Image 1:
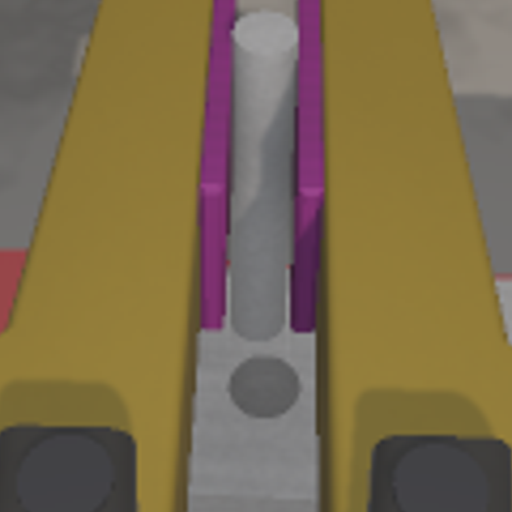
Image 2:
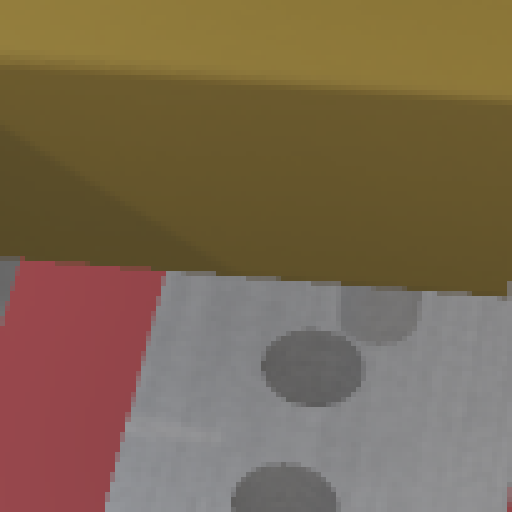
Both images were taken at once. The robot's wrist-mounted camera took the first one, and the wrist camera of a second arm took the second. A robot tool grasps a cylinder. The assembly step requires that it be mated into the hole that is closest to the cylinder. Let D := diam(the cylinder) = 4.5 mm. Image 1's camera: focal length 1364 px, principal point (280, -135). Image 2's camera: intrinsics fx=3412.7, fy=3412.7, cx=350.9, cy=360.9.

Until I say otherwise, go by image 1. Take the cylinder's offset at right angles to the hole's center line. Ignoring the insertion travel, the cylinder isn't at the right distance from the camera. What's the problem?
It's too far from the camera.

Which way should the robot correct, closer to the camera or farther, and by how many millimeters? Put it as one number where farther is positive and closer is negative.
-3.3 mm

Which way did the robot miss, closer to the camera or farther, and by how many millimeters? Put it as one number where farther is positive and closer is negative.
+3.3 mm

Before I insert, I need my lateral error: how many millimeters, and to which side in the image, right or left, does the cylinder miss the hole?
0.7 mm, left
